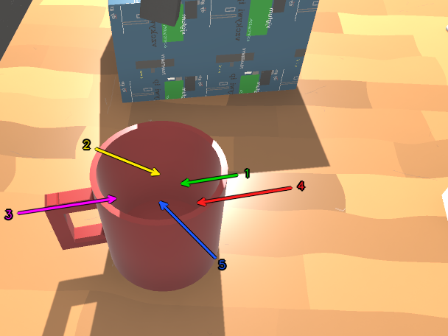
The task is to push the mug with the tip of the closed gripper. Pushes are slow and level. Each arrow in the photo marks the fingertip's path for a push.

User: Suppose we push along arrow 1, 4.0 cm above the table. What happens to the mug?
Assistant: It slides, and turns counterclockwise by about 10° (seen from above).
